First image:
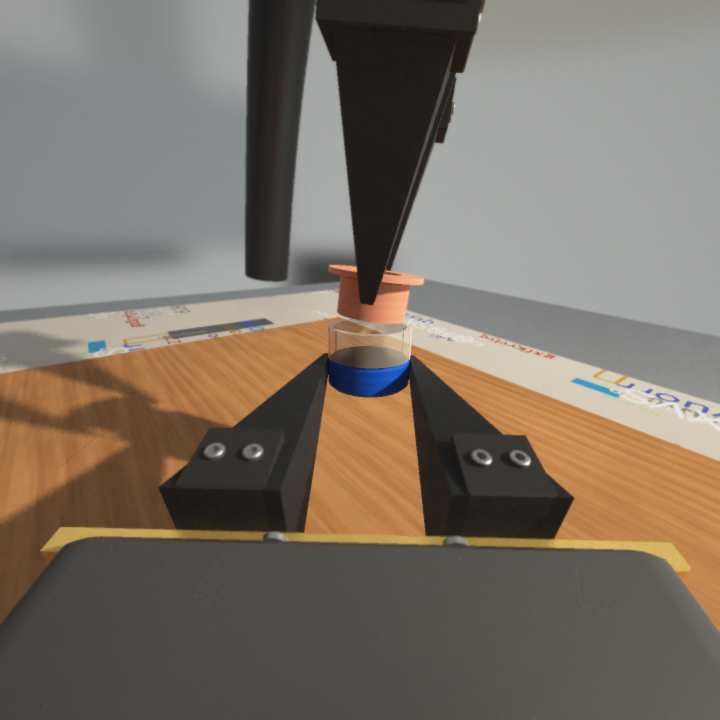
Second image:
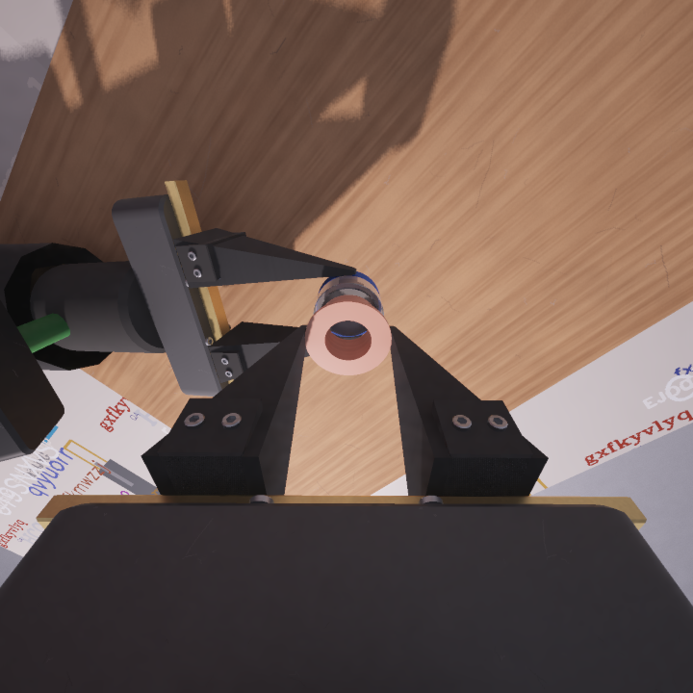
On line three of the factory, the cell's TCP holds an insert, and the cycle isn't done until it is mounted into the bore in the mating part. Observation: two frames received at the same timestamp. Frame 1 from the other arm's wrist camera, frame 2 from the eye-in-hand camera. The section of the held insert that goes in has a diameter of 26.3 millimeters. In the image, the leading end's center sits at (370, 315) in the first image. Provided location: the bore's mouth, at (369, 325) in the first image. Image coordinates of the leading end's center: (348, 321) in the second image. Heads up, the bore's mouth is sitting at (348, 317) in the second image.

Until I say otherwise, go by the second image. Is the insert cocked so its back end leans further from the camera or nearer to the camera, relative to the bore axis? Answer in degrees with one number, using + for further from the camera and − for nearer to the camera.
6
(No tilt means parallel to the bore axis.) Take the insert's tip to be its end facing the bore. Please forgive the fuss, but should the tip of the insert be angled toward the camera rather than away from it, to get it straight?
No
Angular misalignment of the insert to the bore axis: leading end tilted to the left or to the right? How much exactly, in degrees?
0 degrees
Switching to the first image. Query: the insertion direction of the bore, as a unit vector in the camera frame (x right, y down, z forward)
[-0.02, 0.96, 0.30]
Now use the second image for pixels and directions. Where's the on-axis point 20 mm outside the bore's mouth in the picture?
(348, 336)
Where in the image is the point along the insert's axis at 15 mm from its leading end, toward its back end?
(348, 339)
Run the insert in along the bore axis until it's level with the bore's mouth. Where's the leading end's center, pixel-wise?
(348, 318)
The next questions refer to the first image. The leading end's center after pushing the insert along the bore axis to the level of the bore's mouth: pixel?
(370, 325)
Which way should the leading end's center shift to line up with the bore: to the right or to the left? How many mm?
left, 0.3 mm
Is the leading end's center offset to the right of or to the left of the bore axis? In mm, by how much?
right, 0.3 mm
